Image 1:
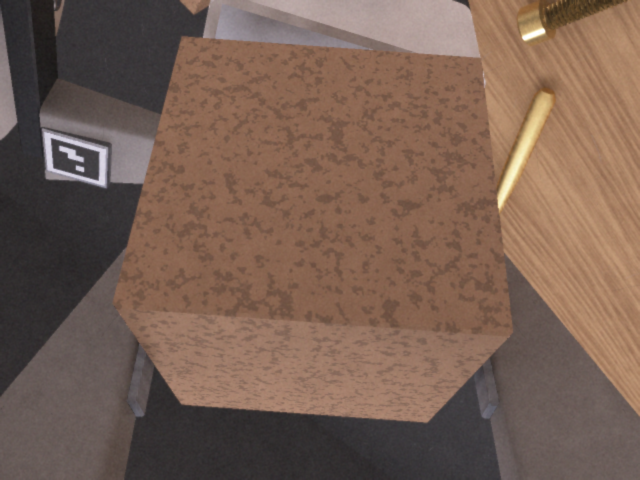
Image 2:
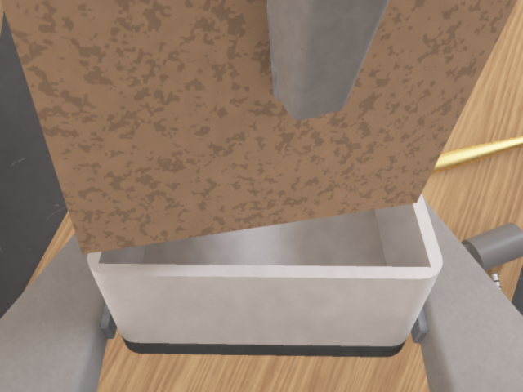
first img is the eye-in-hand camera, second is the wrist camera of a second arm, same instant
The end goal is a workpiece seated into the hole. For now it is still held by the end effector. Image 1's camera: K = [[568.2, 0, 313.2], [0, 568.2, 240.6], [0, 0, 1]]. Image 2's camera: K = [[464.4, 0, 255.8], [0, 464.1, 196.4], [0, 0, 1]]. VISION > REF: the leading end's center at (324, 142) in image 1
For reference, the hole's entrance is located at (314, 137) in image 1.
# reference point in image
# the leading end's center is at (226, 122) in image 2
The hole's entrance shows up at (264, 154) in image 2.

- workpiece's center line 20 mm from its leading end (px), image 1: (317, 230)
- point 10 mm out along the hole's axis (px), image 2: (265, 109)
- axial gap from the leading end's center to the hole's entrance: 7.3 mm
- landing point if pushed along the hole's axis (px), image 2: (228, 154)
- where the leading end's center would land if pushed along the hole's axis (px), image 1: (324, 115)

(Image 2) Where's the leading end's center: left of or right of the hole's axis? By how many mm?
6.5 mm left

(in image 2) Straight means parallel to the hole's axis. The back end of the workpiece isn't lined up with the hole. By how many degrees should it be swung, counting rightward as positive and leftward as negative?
-5.1°

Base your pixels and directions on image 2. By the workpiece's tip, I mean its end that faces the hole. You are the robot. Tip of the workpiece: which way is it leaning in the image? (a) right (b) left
b

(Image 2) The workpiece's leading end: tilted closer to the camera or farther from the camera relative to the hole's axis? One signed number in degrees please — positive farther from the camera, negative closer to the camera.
+0.4

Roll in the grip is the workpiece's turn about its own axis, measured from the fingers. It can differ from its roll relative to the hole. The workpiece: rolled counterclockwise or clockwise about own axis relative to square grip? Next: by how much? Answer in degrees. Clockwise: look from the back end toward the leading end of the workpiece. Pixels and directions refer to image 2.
1.8 degrees clockwise

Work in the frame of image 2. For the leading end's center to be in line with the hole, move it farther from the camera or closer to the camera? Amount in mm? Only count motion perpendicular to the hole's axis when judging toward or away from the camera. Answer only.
0.3 mm closer

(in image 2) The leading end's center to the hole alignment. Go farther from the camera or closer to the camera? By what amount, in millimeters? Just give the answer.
0.3 mm closer

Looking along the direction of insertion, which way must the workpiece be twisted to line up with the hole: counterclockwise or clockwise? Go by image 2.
clockwise

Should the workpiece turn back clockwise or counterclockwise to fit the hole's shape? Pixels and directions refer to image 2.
clockwise
